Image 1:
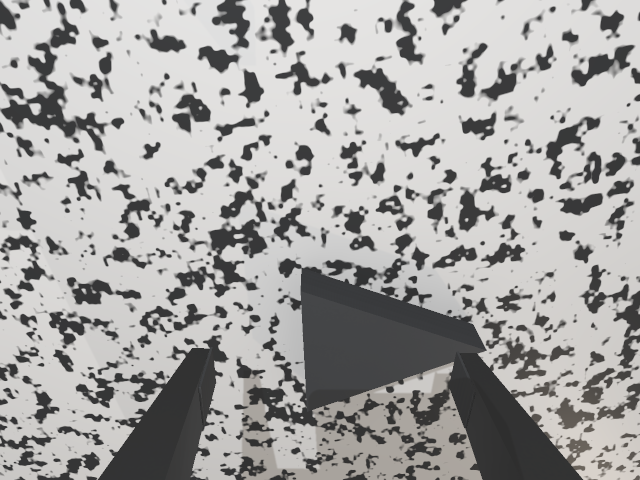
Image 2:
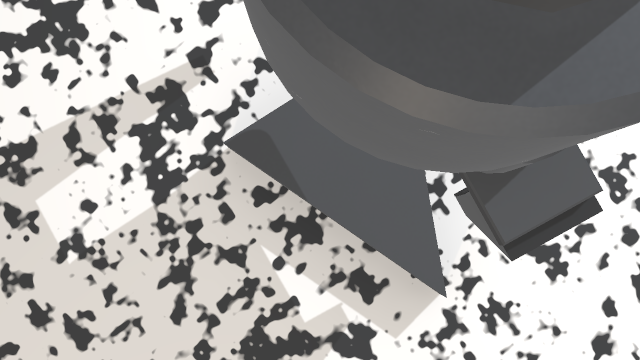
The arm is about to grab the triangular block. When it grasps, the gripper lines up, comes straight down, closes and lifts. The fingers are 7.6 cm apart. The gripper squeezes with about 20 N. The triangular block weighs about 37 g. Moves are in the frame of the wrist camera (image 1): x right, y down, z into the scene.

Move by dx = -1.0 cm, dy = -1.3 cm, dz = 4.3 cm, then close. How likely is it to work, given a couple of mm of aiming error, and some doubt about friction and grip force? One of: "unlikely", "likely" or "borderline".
unlikely

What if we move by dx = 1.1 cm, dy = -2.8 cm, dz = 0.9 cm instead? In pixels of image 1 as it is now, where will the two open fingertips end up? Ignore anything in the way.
[253, 273] and [476, 278]

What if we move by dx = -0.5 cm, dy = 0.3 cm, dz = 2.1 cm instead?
[213, 356] and [420, 359]
